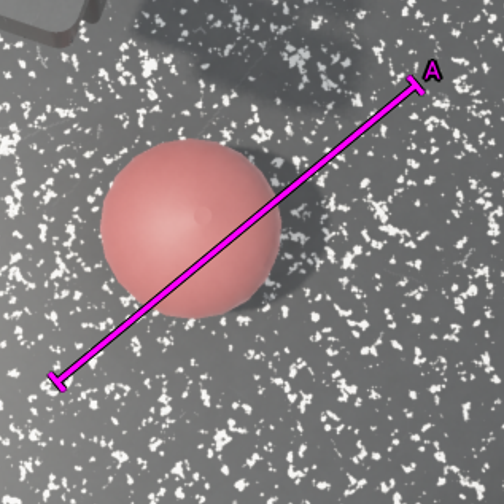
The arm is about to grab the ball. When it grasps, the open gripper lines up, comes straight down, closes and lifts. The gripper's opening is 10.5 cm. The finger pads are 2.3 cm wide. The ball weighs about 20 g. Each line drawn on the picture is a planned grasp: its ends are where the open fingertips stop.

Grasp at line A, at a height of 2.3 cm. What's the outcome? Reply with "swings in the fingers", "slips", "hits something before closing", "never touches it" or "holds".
holds
